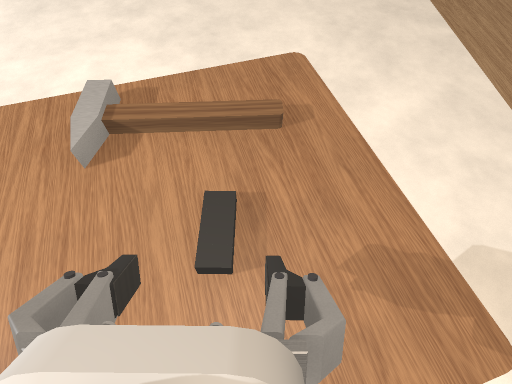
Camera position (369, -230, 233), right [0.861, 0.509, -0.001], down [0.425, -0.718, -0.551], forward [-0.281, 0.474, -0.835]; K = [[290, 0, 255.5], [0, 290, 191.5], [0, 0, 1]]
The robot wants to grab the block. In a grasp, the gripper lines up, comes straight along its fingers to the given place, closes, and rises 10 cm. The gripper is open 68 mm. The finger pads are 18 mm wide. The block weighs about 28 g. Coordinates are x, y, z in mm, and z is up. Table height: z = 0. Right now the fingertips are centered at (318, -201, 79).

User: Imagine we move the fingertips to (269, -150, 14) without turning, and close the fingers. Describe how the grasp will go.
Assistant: It's held firmly, and lifts cleanly.

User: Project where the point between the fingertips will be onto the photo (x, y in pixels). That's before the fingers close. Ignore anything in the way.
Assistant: (203, 216)

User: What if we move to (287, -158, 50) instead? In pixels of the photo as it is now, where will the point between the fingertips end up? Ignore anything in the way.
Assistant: (210, 212)

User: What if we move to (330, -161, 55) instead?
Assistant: (258, 240)

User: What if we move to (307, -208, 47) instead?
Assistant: (190, 288)

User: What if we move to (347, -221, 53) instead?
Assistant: (231, 343)

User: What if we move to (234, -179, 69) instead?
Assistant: (124, 186)
